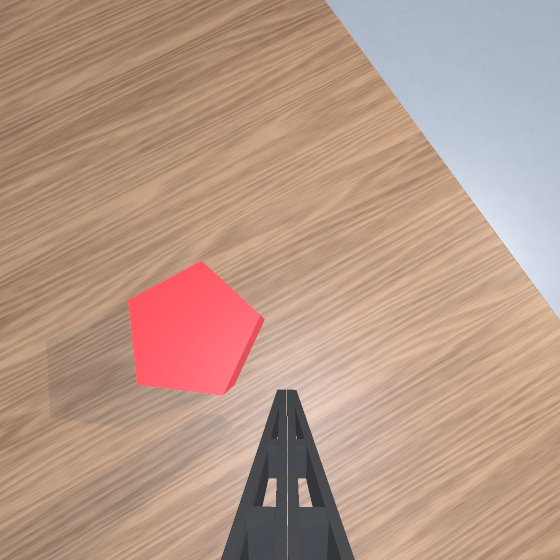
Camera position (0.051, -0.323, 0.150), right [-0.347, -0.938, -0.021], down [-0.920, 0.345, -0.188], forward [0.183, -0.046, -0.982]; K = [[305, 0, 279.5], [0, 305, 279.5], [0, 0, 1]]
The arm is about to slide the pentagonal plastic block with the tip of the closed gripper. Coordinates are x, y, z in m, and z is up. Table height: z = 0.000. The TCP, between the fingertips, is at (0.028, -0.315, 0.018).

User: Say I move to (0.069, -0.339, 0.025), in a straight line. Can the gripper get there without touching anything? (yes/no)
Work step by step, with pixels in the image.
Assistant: Path of the gripper's tip: (286, 398) to (306, 283)
Height above the table: 0.018 m to 0.025 m
Nothing is in the way.
Answer: yes
